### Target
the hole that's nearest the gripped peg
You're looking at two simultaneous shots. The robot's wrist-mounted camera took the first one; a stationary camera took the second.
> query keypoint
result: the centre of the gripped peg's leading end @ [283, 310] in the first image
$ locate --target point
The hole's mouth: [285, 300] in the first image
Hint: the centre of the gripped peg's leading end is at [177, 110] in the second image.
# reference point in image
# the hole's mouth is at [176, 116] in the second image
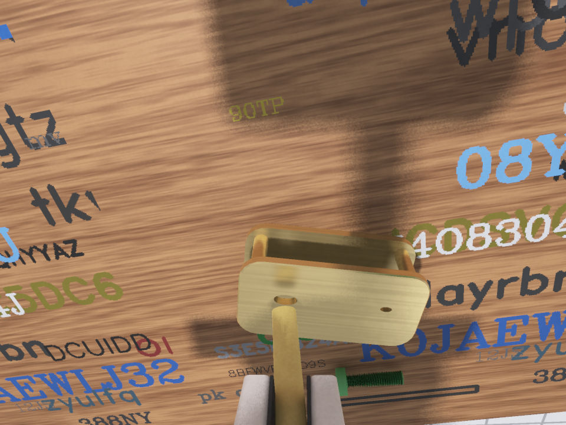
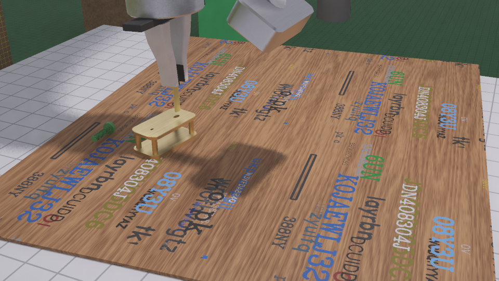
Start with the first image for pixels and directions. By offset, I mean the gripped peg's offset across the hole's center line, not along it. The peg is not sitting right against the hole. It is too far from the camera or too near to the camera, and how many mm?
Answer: Too near to the camera, by 1.5 mm.
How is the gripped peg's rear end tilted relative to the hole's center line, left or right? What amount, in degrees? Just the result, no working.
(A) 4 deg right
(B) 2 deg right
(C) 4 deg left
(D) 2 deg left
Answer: A
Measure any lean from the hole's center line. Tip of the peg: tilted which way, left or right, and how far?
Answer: 4° to the left
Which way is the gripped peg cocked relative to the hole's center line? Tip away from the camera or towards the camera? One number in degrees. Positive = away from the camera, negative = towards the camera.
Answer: 1
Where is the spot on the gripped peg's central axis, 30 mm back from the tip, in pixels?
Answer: [289, 398]
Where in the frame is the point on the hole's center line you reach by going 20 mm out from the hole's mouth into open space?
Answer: [283, 350]
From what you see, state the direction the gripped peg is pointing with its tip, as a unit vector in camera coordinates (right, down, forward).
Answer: [-0.06, -0.50, 0.86]
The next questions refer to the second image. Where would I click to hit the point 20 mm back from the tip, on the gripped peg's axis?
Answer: [175, 91]
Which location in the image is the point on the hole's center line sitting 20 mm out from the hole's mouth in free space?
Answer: [175, 96]
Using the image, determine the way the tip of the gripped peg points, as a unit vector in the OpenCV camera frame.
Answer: [0.03, 0.85, 0.53]
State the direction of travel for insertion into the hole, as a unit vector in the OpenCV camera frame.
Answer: [0.00, 0.89, 0.46]
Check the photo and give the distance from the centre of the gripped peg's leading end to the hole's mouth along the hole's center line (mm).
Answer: 6.2 mm
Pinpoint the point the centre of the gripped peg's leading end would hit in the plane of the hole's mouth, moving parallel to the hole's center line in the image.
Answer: [178, 116]
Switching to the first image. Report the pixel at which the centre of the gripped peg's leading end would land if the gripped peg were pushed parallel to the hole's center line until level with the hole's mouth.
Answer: [284, 296]
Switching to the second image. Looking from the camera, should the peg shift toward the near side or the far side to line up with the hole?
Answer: Far side
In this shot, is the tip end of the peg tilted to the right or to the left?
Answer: It's tilted to the right.
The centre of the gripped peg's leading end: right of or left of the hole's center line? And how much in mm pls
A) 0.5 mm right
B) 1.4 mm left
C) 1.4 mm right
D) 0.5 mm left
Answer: C
